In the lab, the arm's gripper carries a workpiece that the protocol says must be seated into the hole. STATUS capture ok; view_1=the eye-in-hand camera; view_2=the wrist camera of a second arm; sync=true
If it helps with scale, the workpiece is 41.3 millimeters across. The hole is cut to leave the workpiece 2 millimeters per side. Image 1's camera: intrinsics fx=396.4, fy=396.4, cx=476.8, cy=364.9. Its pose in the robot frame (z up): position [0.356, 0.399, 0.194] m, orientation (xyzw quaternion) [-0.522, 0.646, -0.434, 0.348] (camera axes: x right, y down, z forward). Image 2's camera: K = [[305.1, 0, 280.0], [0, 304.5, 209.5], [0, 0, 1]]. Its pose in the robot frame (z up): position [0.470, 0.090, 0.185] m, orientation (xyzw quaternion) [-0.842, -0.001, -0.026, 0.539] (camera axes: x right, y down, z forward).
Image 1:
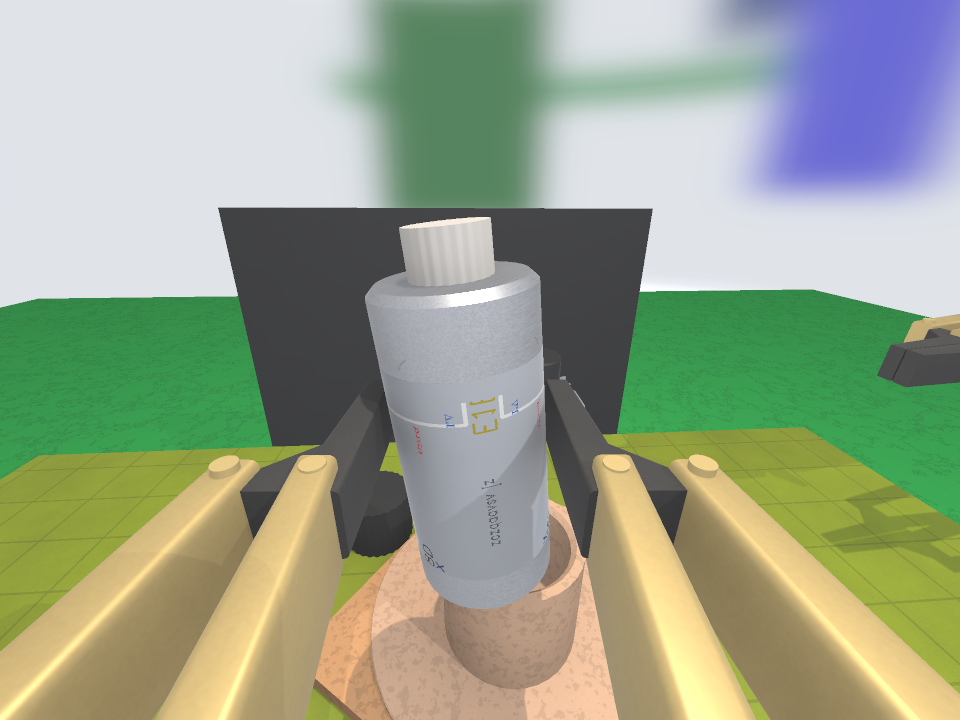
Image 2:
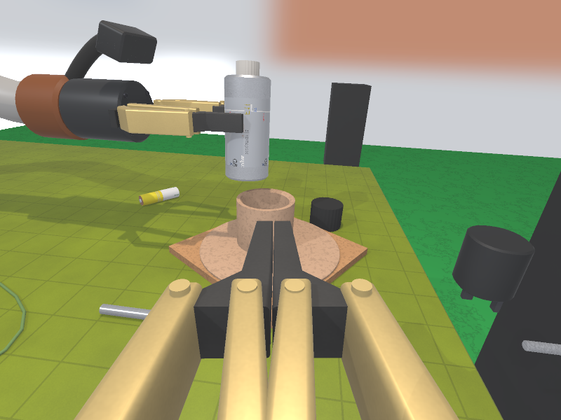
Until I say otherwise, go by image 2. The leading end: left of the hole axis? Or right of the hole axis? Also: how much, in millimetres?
18.5 mm left
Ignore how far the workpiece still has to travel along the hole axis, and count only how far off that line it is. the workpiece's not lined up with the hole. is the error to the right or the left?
to the left
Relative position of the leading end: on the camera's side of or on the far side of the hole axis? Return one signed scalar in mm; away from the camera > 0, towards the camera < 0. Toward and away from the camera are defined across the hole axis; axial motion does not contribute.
16.3
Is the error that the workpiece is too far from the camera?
Yes
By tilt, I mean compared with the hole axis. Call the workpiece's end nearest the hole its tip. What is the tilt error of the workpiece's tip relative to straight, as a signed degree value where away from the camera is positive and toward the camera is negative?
-6°
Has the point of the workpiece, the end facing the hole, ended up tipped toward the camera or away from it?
Toward the camera
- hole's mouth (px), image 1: (512, 536)
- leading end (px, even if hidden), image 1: (486, 552)
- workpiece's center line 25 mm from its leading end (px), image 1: (478, 492)
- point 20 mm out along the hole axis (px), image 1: (514, 496)
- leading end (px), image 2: (247, 176)
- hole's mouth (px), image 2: (265, 198)
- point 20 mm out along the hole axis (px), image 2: (266, 178)
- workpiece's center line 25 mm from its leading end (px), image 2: (247, 151)
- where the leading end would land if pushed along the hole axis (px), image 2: (247, 192)
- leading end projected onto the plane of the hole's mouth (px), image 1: (485, 586)
